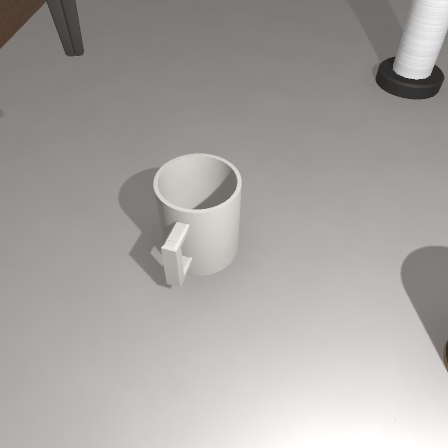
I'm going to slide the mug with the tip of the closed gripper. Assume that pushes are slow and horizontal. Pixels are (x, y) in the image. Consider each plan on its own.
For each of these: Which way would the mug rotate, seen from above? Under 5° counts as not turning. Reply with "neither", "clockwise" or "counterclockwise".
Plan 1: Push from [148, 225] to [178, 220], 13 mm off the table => clockwise
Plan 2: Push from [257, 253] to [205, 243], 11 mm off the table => neither
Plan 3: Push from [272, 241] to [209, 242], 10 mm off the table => neither
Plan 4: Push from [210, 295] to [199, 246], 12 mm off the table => neither
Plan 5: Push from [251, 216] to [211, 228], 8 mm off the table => counterclockwise
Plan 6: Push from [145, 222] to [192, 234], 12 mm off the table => clockwise
